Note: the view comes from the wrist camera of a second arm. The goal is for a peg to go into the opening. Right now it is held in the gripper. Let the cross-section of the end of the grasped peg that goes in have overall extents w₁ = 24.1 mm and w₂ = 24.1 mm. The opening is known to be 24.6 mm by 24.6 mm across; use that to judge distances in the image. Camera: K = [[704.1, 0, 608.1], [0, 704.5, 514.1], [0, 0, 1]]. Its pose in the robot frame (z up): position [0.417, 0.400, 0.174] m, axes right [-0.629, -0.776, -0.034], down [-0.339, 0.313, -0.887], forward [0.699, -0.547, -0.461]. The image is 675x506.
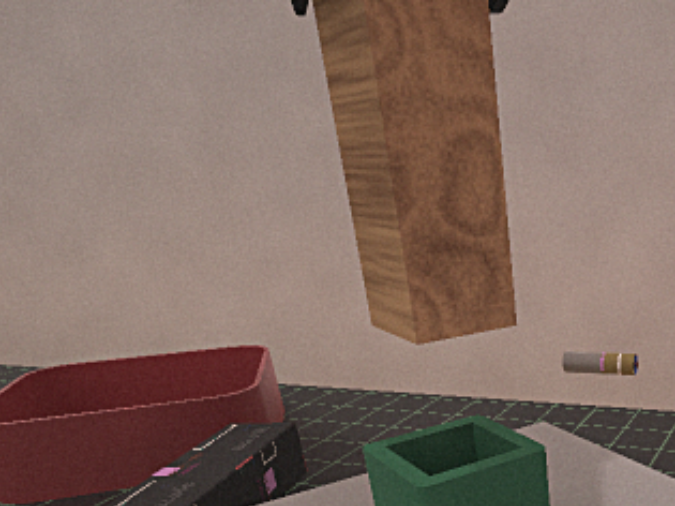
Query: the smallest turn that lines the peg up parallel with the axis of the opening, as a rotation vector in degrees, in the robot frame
[0, 1, 0]

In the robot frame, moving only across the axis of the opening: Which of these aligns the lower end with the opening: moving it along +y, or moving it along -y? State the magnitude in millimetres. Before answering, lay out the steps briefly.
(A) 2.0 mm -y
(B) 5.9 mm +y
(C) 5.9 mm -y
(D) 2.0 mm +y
Move right ≈ -1.8 mm, along [-0.43, -0.90, 0.00]
Move to the far side ≈ -0.9 mm, along [0.90, -0.43, 0.00]
y: -1.8 × -0.9 + -0.9 × -0.43 = 2.0 mm
=> D

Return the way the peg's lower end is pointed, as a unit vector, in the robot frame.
[0.01, 0.00, -1.00]

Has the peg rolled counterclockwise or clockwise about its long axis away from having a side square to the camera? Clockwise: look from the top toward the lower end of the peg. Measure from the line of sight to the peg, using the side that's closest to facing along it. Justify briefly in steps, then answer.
Across its lower end, its midline runs from (393, 334) to (489, 317)
Square to the camera, that would run from (388, 329) to (496, 321)
So it's rolled about 25° counterclockwise
=> Counterclockwise

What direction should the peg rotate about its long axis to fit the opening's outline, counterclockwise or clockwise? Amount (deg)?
1° counterclockwise

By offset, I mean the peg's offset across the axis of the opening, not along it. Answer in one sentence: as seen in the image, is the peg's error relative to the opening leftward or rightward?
Its error is rightward.

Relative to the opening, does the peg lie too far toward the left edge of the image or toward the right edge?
It lies too far toward the right edge.

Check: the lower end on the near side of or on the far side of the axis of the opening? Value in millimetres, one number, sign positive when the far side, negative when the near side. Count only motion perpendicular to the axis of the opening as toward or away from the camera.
0.9
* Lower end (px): (443, 325)
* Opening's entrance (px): (453, 446)
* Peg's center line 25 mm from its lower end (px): (427, 205)
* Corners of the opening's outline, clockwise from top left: (384, 446), (472, 422), (522, 447), (429, 476)
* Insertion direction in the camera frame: [0.03, 0.89, 0.46]
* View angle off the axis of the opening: 69°
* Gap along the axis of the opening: 29.0 mm
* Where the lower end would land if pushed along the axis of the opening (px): (460, 444)
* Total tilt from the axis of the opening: 1°
